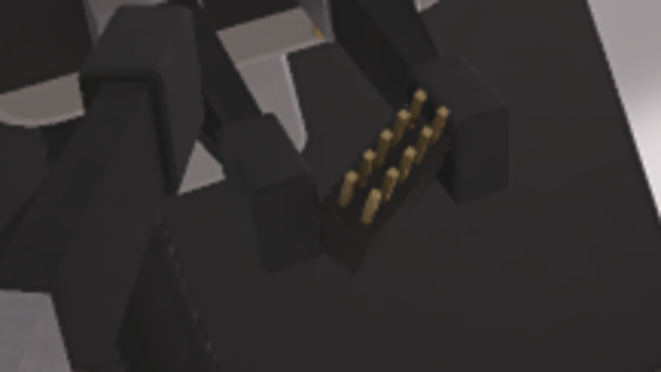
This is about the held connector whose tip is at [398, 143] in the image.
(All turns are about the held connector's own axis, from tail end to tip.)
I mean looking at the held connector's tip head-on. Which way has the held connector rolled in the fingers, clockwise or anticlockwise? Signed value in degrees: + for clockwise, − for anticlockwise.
-30

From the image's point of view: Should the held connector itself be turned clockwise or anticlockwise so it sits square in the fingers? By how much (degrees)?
30 degrees clockwise
